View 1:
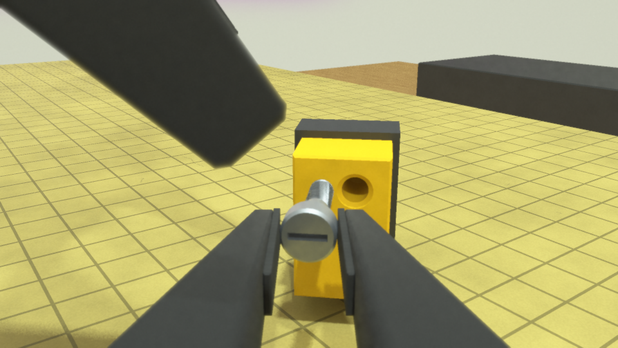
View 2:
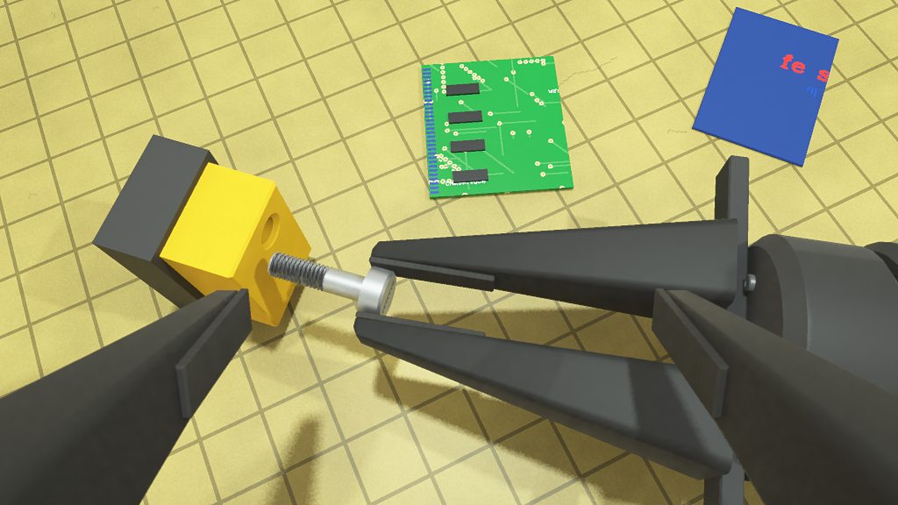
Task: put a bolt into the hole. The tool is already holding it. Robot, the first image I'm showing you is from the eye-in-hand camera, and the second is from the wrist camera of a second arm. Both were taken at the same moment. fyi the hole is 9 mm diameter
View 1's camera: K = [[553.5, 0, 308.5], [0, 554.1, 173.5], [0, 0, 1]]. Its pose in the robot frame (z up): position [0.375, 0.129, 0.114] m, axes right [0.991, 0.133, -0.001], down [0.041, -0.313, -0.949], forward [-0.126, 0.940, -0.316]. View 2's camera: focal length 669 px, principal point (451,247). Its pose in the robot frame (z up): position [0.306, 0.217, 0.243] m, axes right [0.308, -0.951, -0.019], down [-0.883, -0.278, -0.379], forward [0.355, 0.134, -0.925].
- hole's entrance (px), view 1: (354,191)
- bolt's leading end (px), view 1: (321,190)
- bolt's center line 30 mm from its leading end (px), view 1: (310,226)
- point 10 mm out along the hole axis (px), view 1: (353,202)
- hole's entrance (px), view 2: (270,231)
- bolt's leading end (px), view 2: (273,263)
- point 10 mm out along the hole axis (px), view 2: (300,240)
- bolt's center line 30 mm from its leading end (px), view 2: (365,290)
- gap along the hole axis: 6.1 mm
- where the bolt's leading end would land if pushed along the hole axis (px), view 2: (255,258)
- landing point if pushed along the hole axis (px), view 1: (323,184)

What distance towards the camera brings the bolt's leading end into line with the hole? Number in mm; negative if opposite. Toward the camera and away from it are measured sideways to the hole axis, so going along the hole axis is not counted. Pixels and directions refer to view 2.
-4.8

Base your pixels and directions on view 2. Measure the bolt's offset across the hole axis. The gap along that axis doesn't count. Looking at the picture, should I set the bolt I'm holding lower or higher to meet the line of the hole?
higher

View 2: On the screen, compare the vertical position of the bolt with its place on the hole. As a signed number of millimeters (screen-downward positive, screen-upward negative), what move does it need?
-9.3 mm
